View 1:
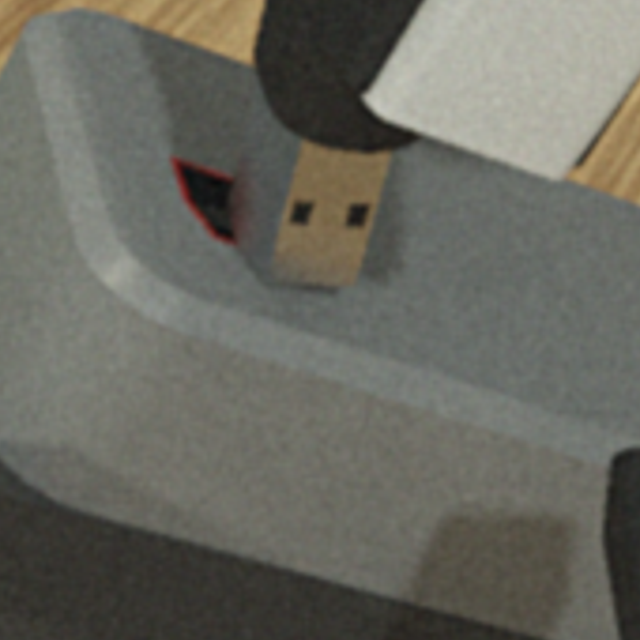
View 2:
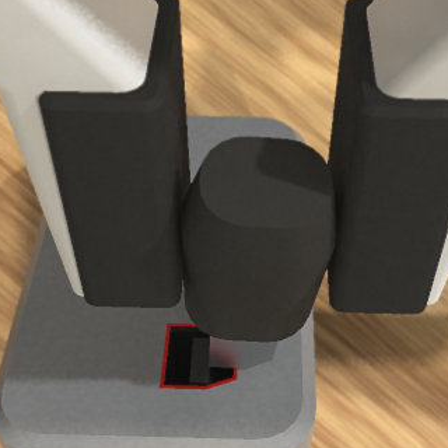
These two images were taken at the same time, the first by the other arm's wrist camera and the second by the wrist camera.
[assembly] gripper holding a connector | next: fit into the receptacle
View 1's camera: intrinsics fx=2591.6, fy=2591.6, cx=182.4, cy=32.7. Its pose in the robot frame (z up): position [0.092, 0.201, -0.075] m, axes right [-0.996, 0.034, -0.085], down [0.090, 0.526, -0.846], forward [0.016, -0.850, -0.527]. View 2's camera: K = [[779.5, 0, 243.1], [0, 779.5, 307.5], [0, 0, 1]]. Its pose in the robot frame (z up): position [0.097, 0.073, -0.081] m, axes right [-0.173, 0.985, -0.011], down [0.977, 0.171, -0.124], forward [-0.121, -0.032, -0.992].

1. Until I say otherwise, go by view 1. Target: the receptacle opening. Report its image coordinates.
[245, 214]
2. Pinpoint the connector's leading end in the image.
[298, 250]
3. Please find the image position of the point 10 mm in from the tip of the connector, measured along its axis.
[331, 120]
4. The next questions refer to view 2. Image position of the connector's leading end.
[241, 336]
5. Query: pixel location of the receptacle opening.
[200, 355]
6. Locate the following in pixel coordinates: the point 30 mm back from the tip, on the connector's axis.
[261, 210]
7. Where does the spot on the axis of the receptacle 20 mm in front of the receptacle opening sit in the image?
[192, 233]
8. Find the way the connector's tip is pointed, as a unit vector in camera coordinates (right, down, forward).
[-0.06, 0.37, 0.93]
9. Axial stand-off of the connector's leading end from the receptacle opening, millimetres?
1.3 mm
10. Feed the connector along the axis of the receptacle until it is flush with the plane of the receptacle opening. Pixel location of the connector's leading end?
[241, 343]
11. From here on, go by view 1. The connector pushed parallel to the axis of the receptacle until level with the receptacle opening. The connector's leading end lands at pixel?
[288, 267]
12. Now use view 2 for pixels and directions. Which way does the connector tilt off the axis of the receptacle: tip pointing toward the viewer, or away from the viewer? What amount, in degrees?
Away, 18 deg
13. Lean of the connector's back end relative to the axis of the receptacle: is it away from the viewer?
No
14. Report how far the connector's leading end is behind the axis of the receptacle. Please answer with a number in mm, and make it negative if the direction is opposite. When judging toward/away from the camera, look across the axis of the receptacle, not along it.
+1.7
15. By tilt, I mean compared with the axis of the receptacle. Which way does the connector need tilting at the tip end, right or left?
Right
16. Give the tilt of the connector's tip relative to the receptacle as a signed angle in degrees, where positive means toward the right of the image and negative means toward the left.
-2°
